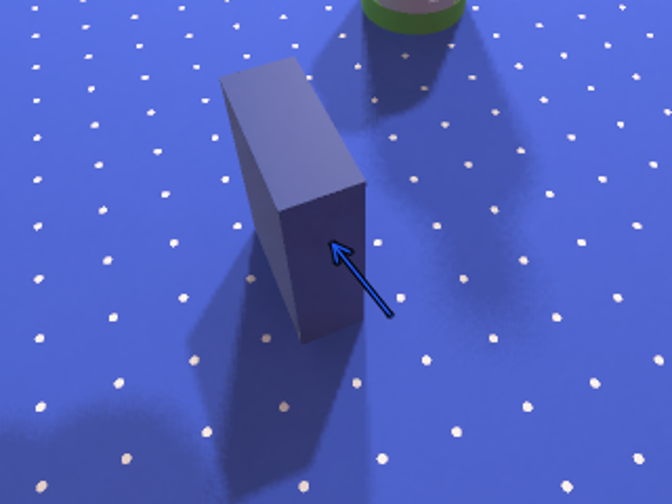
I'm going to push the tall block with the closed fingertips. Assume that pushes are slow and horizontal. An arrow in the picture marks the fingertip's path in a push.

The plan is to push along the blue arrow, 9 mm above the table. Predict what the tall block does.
It slides along with almost no turn.
